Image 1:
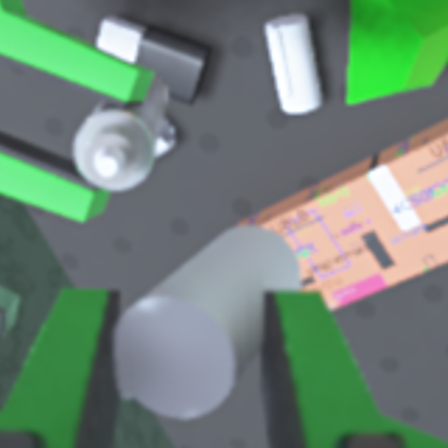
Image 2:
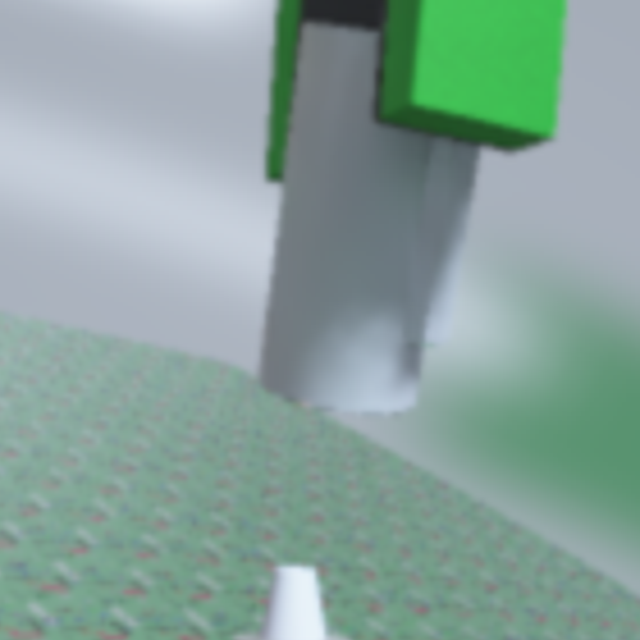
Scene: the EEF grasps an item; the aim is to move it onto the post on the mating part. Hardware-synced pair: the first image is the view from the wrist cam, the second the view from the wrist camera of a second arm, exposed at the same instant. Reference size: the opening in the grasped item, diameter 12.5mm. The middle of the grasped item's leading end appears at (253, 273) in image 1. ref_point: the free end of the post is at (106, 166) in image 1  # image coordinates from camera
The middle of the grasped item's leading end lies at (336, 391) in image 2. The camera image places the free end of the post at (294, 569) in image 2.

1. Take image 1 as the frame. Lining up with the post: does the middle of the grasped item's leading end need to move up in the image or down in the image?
up
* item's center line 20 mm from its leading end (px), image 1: (214, 314)
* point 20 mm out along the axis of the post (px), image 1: (94, 193)
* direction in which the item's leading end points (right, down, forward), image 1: [0.38, -0.28, 0.88]
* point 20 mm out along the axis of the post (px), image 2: (300, 324)
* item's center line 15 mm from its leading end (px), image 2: (357, 248)
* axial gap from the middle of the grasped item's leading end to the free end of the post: 1.6 cm
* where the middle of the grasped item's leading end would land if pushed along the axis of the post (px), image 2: (332, 550)
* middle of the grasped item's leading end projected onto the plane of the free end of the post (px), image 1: (247, 243)
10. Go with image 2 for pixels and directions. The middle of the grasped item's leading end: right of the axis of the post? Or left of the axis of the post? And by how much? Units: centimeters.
0.3 cm right
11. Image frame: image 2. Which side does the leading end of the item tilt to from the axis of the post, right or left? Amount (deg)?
6 degrees left
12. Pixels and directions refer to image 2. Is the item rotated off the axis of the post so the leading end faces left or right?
left
